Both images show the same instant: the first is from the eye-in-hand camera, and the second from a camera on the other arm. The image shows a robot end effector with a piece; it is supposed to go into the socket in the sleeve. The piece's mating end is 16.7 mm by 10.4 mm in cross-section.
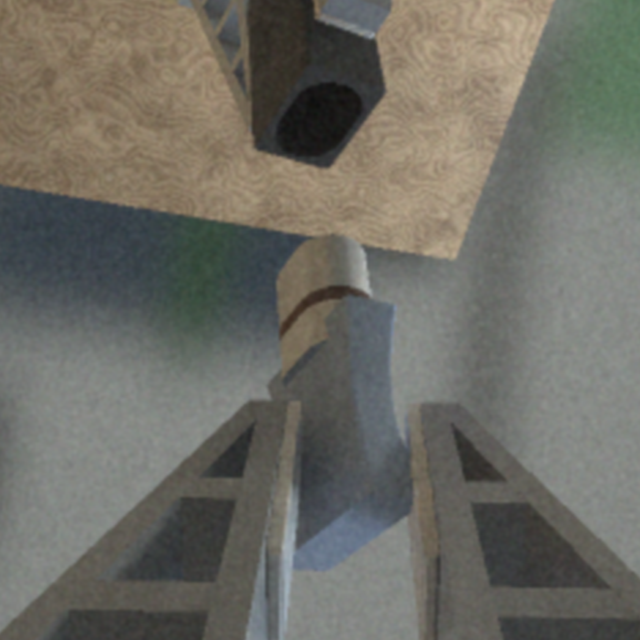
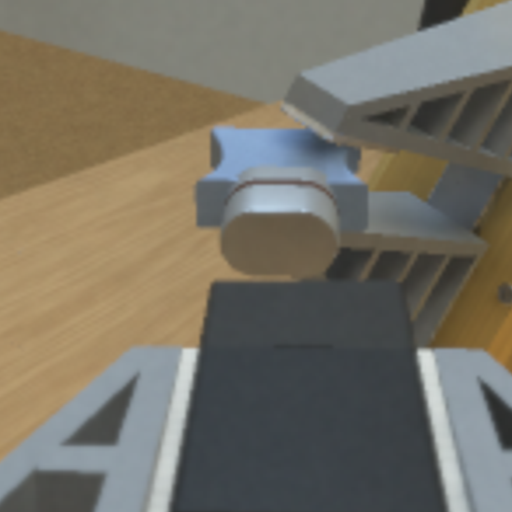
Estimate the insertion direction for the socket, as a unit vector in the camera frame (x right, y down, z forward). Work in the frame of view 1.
[-0.10, -0.76, 0.65]

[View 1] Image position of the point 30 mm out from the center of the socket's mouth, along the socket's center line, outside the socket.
(334, 269)

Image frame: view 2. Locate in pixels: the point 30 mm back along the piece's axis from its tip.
(284, 169)

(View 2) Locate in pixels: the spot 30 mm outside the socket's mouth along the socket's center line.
(306, 233)

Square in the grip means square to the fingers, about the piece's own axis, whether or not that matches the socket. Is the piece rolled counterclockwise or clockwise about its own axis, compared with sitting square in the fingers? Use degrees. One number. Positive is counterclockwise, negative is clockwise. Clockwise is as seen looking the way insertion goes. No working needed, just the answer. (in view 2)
-28

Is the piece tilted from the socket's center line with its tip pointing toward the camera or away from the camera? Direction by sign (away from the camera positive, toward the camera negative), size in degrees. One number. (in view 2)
0

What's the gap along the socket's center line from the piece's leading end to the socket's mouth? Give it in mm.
26.9 mm

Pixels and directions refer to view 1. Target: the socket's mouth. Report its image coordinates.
(318, 121)

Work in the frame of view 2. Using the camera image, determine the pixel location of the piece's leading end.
(278, 244)

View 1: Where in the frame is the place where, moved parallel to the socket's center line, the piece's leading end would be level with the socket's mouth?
(306, 135)

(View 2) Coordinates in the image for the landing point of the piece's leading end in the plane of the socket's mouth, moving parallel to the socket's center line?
(273, 342)

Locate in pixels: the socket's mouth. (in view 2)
(306, 340)

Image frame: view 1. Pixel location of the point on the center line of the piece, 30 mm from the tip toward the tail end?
(339, 460)

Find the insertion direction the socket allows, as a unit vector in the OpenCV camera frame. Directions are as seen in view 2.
[-0.03, 0.24, -0.97]

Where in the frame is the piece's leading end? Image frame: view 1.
(319, 265)

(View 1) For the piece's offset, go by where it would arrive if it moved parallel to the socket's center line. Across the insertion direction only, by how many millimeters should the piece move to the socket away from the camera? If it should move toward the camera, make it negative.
-3.1 mm

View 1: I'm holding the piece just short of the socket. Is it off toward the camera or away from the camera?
It's off away from the camera.
